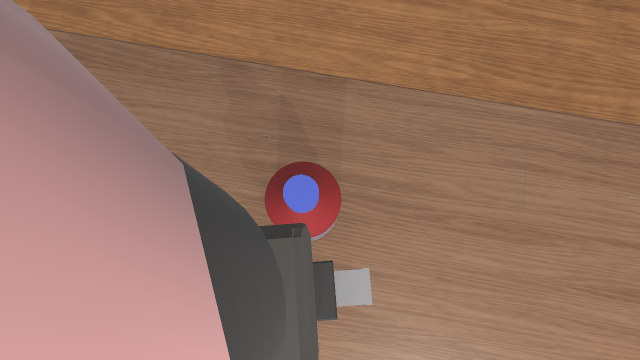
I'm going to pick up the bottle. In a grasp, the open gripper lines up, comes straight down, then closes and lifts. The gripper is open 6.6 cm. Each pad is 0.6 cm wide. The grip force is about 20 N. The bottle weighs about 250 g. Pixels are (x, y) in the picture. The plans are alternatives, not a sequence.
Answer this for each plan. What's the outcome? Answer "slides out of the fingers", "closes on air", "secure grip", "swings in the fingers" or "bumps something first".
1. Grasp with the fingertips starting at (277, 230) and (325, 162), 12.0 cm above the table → secure grip
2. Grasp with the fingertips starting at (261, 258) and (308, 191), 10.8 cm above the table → bumps something first
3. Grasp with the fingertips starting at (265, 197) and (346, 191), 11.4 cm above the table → secure grip
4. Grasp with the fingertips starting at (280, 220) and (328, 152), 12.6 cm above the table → secure grip
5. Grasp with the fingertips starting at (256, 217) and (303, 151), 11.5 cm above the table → closes on air
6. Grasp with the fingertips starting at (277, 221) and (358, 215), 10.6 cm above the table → slides out of the fingers
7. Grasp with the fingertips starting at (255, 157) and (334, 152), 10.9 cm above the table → closes on air
